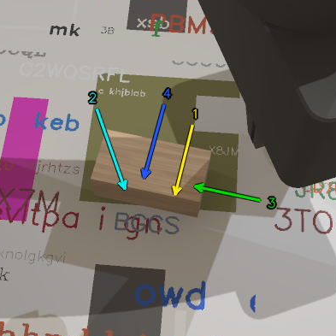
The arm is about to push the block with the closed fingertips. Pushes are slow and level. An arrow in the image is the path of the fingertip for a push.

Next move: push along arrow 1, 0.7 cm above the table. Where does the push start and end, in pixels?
From [192, 125] to [175, 193]

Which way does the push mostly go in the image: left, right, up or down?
down

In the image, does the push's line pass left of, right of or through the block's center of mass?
Right of it

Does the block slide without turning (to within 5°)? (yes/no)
no
